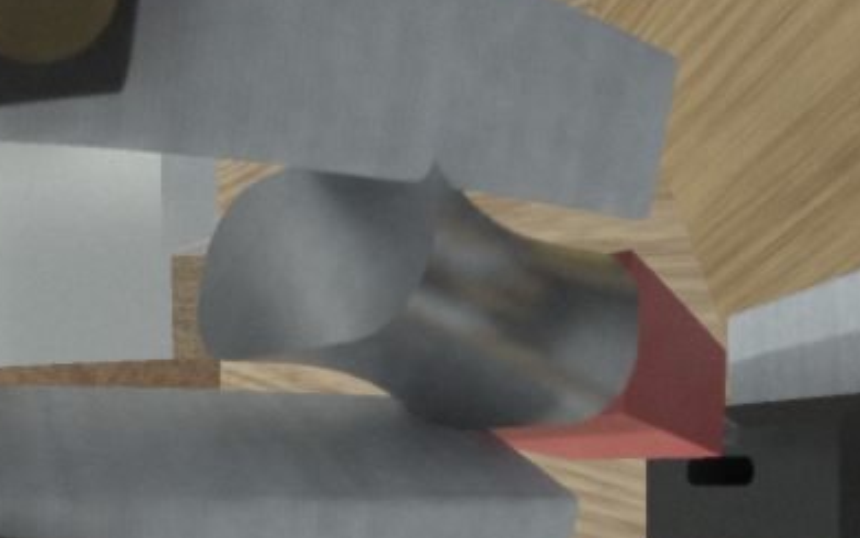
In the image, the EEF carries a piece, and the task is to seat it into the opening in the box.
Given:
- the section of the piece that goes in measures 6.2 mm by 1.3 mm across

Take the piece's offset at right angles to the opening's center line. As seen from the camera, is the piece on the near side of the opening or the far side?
near

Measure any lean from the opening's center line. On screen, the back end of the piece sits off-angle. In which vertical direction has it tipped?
Up

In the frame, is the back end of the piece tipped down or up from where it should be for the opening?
up

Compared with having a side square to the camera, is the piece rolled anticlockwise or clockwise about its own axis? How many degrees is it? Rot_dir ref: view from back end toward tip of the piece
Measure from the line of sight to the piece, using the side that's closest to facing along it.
25 degrees anticlockwise

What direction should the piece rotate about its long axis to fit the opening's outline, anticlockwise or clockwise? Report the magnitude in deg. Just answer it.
2 degrees clockwise

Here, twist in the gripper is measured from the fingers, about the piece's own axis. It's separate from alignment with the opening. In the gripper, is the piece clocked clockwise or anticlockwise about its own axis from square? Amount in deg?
24 degrees anticlockwise

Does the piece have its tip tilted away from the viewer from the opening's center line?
yes
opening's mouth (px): (719, 471)
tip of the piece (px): (705, 437)
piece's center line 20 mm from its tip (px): (535, 354)
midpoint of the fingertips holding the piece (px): (530, 321)
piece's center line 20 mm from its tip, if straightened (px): (453, 427)
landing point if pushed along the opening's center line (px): (741, 438)
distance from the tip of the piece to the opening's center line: 3.2 mm
